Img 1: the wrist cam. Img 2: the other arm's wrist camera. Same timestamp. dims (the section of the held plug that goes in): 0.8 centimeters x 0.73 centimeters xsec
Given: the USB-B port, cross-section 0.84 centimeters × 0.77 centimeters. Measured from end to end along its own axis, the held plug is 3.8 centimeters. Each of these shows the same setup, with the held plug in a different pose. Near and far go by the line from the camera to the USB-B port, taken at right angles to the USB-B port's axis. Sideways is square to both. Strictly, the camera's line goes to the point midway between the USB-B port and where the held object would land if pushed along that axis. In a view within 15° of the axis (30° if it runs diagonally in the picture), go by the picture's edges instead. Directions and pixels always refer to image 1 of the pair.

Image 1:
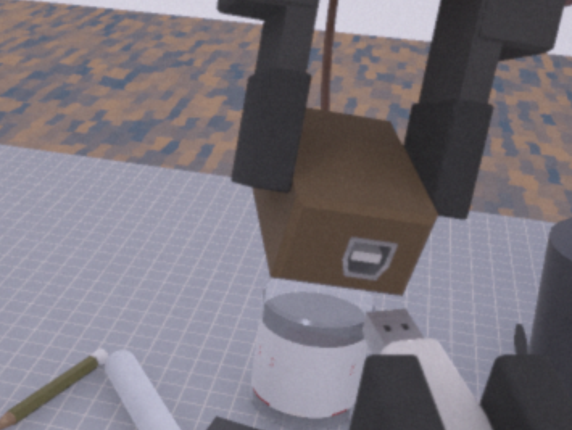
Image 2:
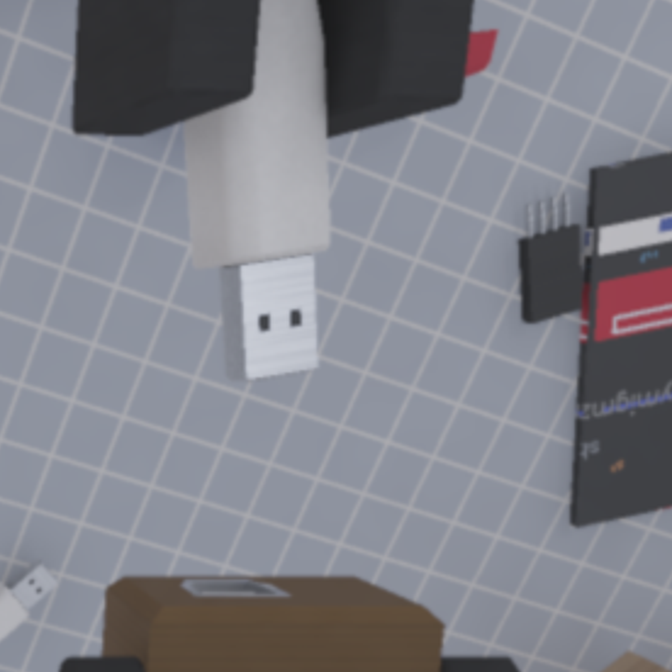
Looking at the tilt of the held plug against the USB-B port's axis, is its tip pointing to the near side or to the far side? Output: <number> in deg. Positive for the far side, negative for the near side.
-4

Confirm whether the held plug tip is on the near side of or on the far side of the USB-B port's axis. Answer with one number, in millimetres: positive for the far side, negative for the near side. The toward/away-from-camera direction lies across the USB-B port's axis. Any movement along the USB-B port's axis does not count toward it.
-1.1

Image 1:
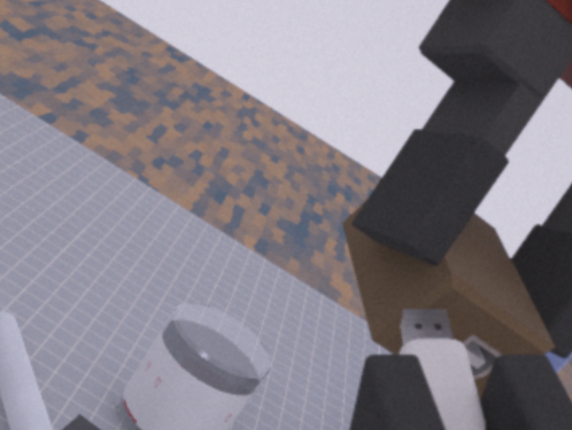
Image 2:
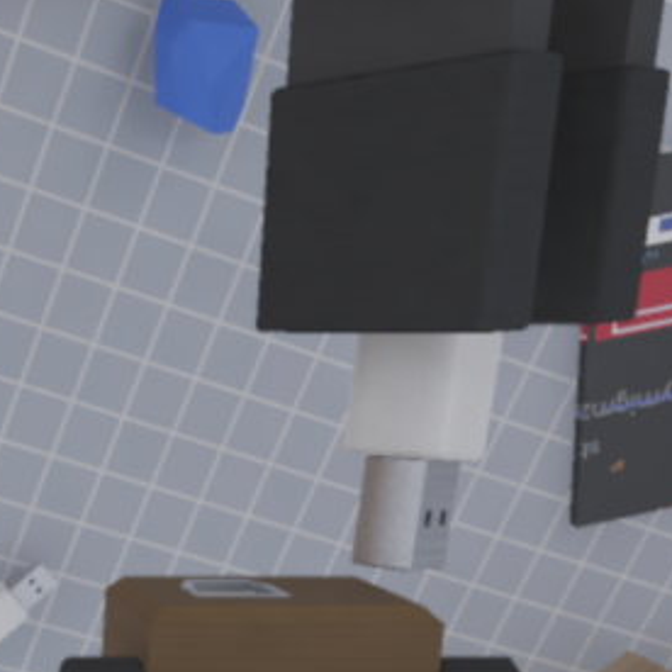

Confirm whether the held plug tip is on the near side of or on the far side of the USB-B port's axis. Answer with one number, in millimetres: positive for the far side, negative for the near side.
-16.4

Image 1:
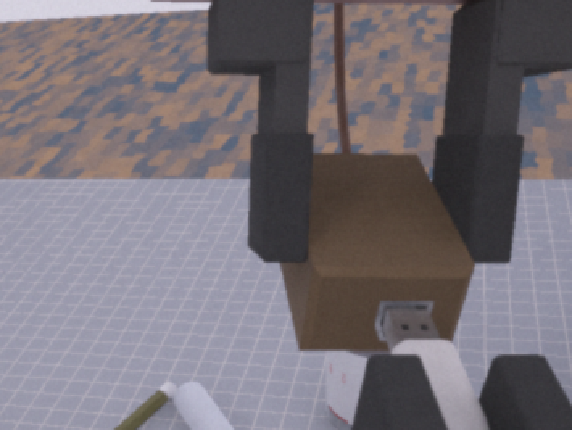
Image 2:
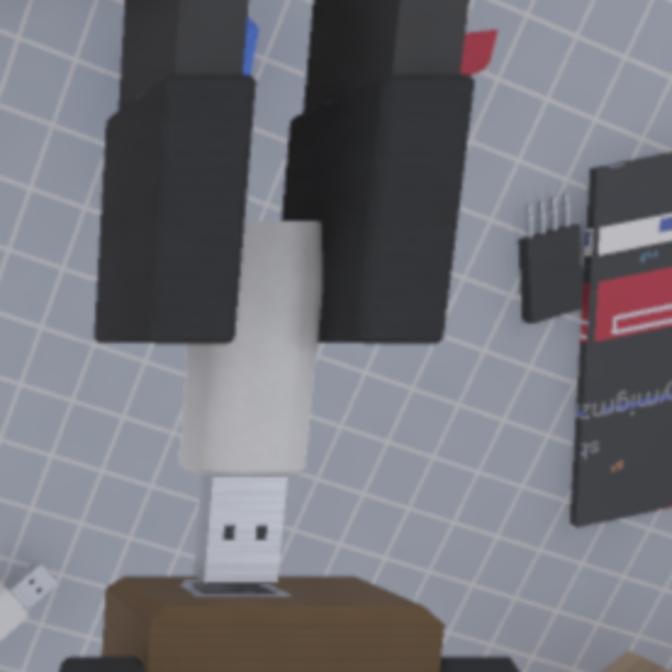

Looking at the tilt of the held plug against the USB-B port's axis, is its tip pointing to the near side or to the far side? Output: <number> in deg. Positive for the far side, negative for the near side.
0

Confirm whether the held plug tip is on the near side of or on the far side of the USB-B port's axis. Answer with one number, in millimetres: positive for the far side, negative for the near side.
0.0

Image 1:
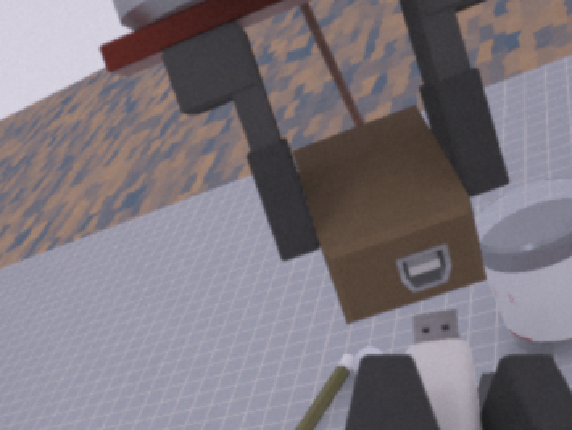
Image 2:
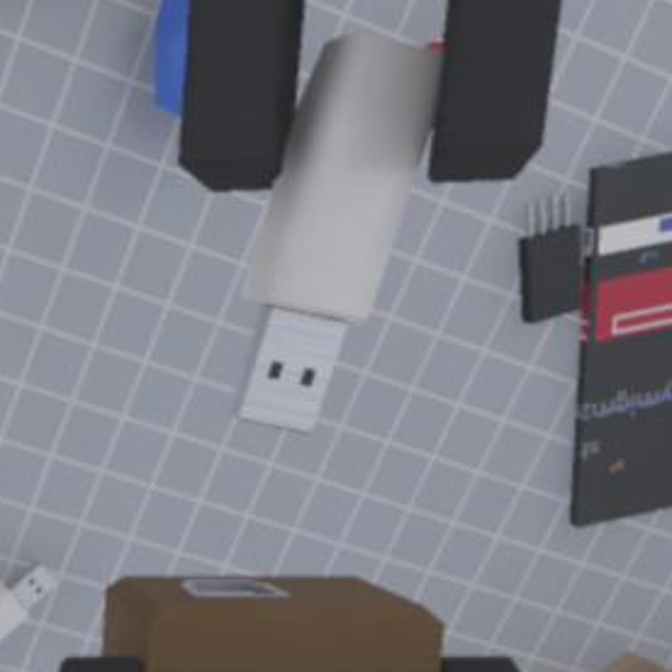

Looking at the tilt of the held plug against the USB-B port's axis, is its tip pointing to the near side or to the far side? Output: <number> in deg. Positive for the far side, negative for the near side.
6

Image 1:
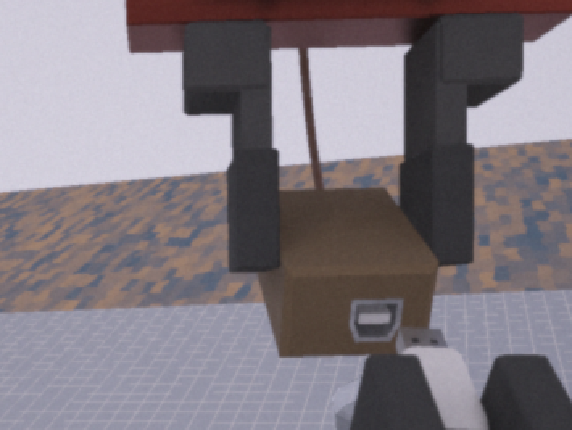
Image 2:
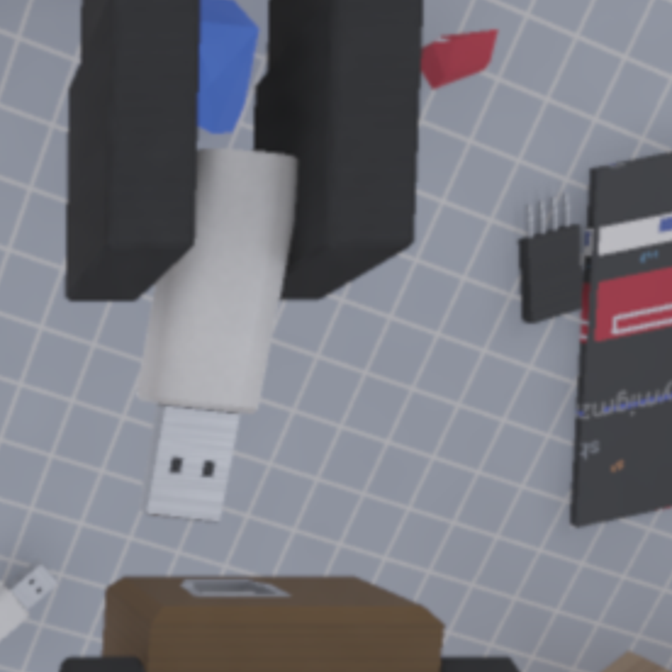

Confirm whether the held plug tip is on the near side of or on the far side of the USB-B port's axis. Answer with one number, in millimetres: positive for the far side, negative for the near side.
4.2
